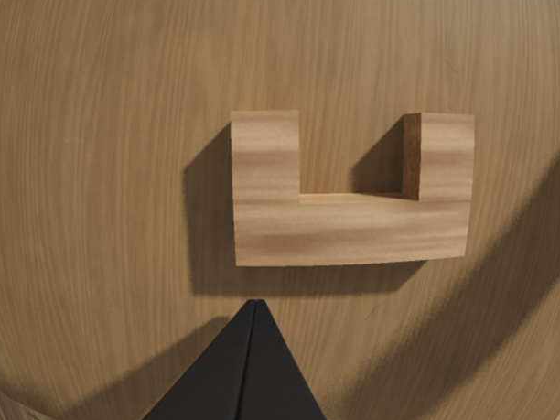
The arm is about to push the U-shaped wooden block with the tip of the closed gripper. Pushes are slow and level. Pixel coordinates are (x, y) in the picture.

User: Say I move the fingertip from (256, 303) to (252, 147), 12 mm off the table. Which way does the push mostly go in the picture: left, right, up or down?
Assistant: up

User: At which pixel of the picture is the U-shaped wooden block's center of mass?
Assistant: (356, 197)

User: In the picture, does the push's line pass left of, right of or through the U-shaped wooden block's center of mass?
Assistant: Left of it

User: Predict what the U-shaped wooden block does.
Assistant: It slides, and turns clockwise by about 35° (seen from above).
